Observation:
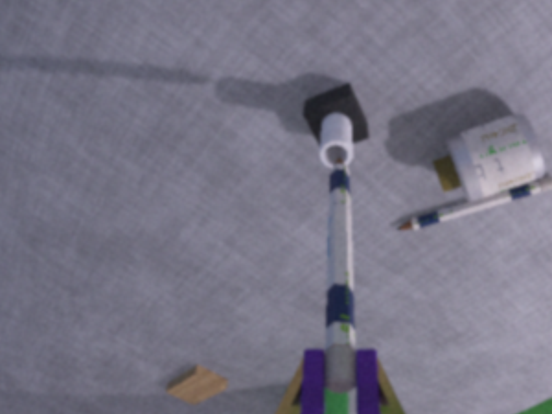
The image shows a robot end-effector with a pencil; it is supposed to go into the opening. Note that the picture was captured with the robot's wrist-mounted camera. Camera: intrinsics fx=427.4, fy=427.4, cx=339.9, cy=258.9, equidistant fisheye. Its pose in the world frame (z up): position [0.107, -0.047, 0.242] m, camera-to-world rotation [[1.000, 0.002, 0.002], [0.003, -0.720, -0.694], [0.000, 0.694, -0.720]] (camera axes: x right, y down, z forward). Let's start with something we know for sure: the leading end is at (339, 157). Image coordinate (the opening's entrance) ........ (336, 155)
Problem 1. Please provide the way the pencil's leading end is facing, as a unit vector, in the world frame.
[0.00, 0.00, -1.00]

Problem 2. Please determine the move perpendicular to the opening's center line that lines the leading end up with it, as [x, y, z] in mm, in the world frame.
[-1.8, -3.3, 0.0]

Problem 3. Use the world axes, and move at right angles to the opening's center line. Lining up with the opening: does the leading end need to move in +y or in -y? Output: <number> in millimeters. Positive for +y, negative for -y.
-3.3

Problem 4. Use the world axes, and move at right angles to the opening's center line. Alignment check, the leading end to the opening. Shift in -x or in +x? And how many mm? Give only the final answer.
-x, 1.8 mm

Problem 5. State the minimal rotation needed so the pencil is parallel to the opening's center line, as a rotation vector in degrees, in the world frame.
[0, 0, 0]
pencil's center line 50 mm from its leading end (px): (339, 222)
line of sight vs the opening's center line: 30 deg
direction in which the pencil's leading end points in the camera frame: [0.00, -0.69, 0.72]
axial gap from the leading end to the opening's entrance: 7.8 mm
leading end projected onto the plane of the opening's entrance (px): (339, 149)
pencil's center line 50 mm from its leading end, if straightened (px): (339, 222)
